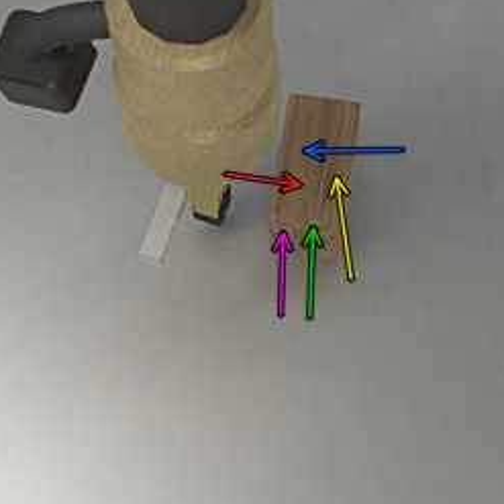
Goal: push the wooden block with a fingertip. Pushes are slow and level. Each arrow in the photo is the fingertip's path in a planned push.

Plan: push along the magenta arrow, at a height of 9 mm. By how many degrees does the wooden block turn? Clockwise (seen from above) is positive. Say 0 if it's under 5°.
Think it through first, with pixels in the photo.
The push goes from [280, 314] to [282, 233].
In the photo, it goes mostly up.
The center of mass is at [314, 176]. Projected to the push's height, it's at [314, 188].
The push's line passes left of the center of mass.
Pushing up, left of the center of mass, turns it clockwise.
Answer: 12
